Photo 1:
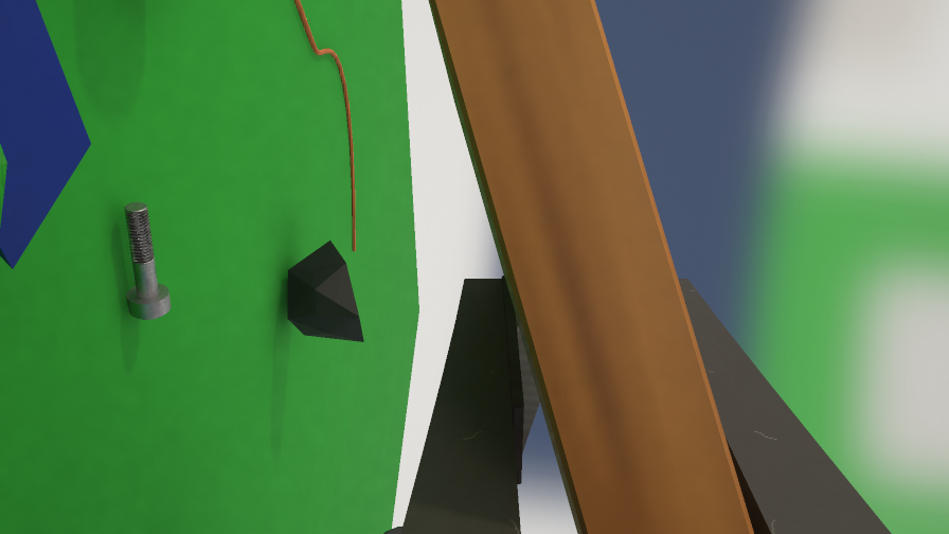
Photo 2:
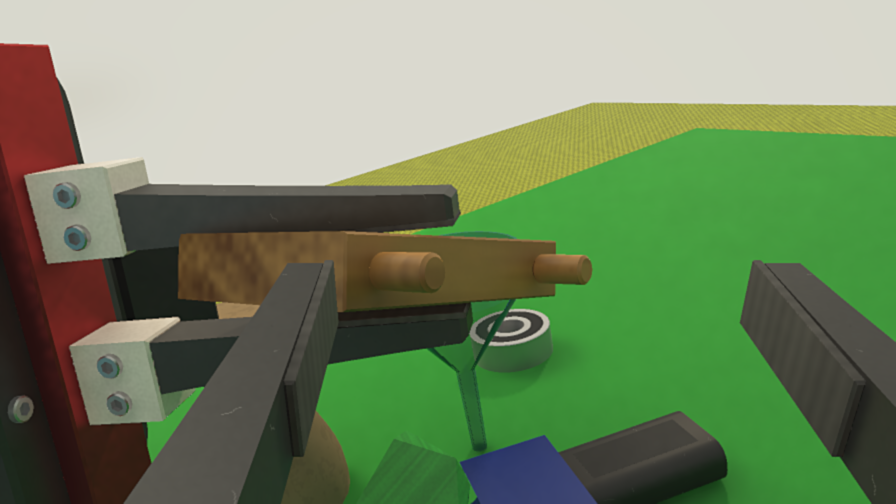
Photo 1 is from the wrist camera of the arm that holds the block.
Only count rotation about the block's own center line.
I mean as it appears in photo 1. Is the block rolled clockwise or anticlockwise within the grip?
anticlockwise
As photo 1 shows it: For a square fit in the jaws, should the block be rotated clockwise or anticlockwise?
clockwise
